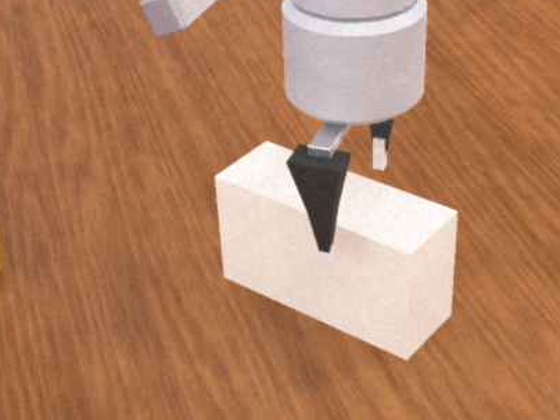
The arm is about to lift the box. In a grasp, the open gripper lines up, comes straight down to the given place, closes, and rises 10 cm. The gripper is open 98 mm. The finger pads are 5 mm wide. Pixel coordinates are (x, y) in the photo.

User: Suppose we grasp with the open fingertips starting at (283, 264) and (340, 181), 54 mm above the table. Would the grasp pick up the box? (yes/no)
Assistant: yes
